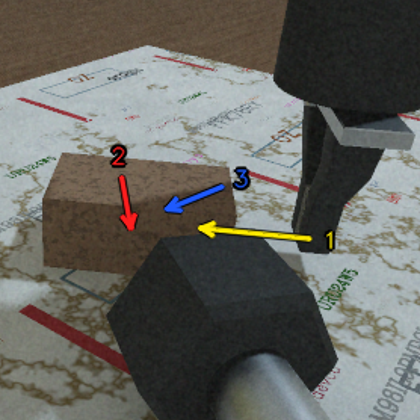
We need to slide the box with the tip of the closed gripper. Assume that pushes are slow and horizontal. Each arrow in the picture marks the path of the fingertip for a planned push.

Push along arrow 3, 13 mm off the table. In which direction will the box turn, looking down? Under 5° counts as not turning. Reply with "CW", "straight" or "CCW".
CW
